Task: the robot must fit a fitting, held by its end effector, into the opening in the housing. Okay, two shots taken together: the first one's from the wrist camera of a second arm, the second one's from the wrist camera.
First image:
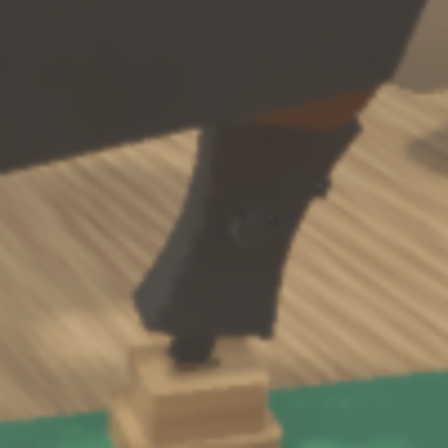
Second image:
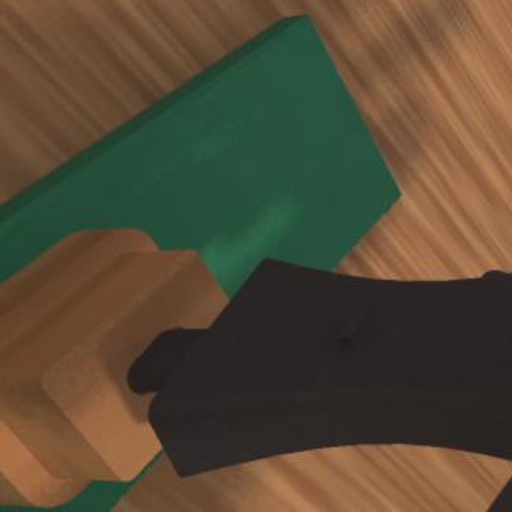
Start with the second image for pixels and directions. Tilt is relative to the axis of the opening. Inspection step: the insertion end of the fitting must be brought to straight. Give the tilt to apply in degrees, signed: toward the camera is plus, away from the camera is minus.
-15°
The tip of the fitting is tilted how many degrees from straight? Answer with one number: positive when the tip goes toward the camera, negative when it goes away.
+15°
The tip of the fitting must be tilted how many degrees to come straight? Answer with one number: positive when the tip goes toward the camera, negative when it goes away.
-15°
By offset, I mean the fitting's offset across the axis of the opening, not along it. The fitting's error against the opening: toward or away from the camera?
Toward
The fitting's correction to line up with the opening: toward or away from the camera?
Away
